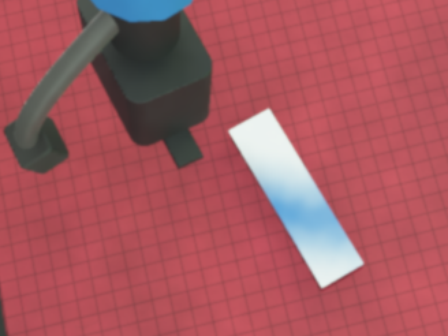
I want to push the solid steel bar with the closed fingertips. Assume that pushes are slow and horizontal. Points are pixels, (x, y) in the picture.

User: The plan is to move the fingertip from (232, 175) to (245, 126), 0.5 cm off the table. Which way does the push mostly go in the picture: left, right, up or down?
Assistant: up

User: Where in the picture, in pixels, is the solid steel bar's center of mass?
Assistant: (294, 199)

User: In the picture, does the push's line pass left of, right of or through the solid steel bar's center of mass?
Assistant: Left of it

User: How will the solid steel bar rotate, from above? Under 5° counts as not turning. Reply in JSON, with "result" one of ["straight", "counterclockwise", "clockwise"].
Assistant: {"result": "clockwise"}
